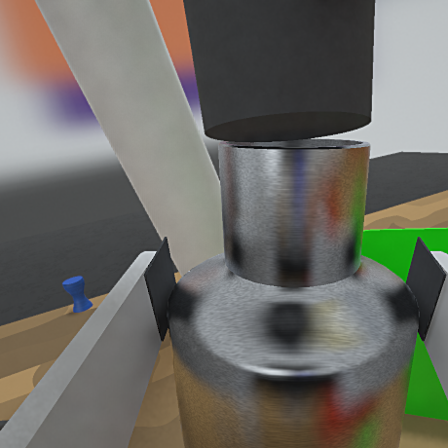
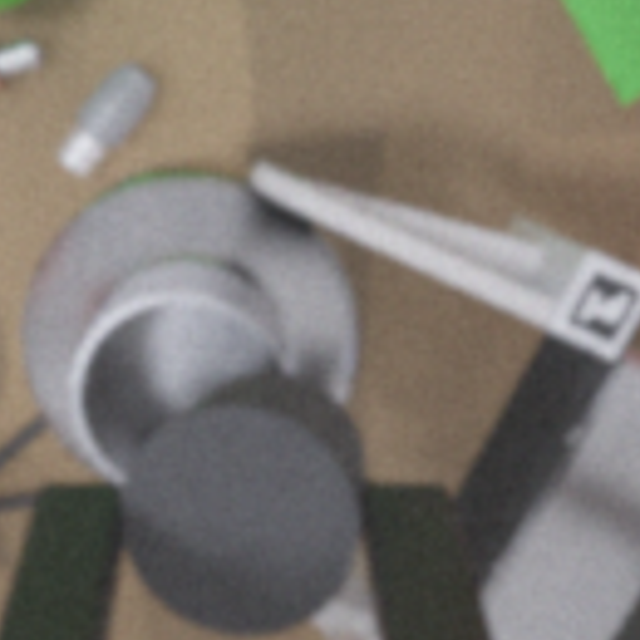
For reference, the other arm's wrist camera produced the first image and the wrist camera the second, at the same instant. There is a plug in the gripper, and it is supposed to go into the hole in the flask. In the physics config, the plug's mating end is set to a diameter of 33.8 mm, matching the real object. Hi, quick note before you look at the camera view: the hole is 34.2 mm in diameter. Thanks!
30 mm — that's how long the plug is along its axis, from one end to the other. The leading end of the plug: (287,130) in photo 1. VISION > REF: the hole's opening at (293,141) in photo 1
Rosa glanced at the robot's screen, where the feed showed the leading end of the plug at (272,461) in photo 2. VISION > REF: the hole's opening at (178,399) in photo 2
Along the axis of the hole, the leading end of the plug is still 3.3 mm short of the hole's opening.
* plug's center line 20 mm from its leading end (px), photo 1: (280,20)

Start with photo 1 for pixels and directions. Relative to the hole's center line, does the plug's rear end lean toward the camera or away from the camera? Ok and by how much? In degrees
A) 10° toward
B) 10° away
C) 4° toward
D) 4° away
B

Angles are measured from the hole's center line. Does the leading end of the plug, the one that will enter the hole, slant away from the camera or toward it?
toward
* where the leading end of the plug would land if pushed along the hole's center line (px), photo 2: (271,455)
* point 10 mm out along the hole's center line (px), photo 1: (294,99)
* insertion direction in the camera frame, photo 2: [0.00, -0.27, 0.96]

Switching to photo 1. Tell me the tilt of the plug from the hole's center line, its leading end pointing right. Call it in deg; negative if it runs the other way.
5

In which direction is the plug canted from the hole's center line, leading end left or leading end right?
right

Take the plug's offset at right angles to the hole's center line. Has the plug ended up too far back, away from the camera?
No
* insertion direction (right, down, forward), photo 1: [0.00, 0.95, 0.32]
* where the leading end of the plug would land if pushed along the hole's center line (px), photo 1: (287,147)
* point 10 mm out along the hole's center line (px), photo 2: (175,416)
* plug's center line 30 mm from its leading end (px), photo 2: (236,524)

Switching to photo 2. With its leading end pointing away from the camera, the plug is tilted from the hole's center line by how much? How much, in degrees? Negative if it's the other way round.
0

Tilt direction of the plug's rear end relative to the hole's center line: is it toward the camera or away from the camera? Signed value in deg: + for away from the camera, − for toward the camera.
0
